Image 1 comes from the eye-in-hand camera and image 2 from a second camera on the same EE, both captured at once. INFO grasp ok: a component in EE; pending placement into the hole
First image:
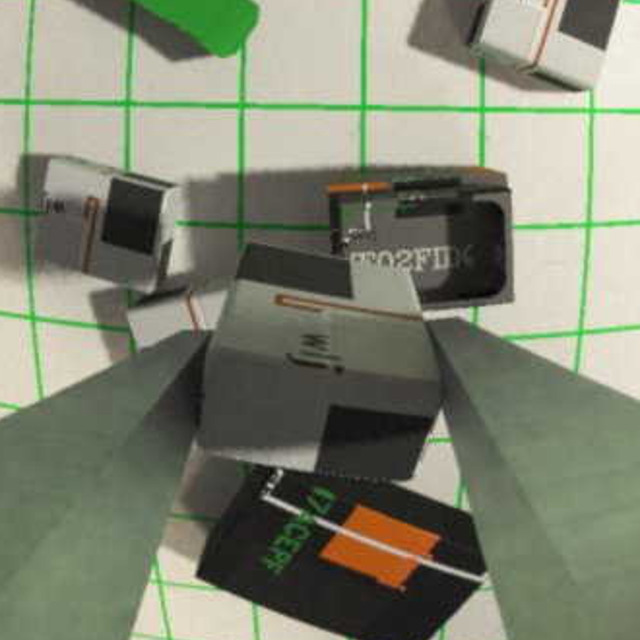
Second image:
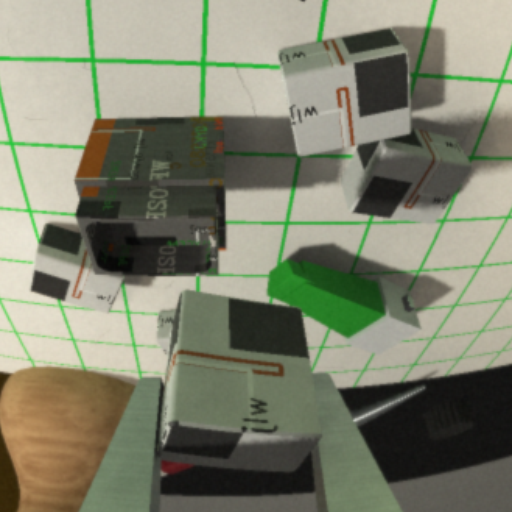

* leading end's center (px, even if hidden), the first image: (319, 298)
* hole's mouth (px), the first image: (429, 255)
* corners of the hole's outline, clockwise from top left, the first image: (348, 210), (504, 198), (506, 295), (354, 309)
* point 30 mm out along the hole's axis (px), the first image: (462, 300)
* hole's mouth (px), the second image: (149, 249)
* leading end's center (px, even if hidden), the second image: (234, 321)
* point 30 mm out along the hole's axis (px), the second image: (136, 362)
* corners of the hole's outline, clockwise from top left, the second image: (82, 221), (208, 221), (212, 272), (99, 271)
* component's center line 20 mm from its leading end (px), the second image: (236, 402)
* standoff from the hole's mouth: 20.7 mm
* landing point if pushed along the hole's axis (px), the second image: (232, 245)
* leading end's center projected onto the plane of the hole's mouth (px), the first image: (322, 267)

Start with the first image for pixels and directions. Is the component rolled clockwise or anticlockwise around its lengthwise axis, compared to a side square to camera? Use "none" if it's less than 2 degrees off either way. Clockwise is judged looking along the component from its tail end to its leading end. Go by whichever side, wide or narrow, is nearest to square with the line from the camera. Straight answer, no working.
clockwise

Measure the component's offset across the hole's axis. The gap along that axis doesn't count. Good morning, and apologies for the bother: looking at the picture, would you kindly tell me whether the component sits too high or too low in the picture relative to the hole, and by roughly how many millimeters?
Too low, by 2.0 mm

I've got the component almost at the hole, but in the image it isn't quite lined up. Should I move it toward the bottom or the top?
top

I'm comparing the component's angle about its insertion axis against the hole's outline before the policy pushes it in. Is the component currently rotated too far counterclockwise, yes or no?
No.

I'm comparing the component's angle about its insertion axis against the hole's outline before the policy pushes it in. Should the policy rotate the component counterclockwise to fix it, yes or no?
Yes.

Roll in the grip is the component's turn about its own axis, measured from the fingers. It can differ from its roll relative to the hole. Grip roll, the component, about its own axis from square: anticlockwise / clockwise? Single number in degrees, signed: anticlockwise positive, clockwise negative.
-15

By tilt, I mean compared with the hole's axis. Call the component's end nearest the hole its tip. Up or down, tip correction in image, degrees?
Down 10°

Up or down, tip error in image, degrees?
Up 10°
